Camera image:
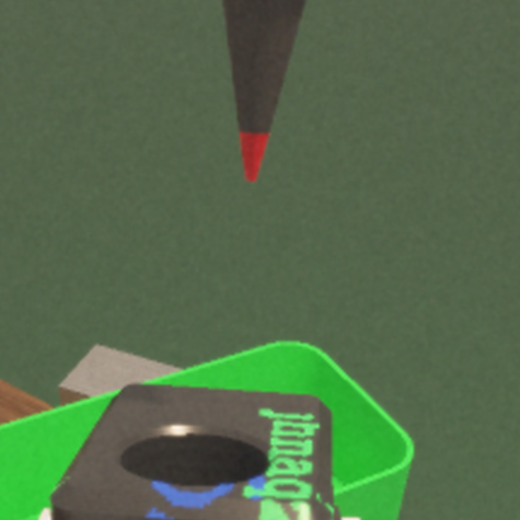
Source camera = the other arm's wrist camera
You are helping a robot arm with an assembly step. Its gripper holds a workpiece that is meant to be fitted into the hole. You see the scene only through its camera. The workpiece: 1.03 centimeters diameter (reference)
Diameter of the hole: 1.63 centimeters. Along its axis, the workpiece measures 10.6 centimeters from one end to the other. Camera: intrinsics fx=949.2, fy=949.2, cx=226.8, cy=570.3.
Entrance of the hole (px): (195, 453)
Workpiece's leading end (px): (250, 180)
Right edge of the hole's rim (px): (270, 456)
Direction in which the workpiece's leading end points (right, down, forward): [-0.06, 0.86, 0.51]
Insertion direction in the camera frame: [-0.04, 0.88, 0.48]
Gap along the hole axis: 0.027 m
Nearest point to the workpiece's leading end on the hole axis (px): (202, 187)
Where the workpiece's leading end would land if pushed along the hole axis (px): (238, 430)
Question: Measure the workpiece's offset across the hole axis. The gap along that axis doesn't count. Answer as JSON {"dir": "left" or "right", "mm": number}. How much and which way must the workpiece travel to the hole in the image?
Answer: {"dir": "left", "mm": 5}
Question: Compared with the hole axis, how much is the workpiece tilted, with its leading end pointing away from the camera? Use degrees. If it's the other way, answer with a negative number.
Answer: 2
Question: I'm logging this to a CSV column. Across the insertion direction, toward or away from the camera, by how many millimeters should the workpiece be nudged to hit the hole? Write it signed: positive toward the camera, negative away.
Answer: 8
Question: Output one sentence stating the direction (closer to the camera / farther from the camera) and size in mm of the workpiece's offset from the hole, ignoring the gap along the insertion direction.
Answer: The workpiece is 8 mm farther from the camera.
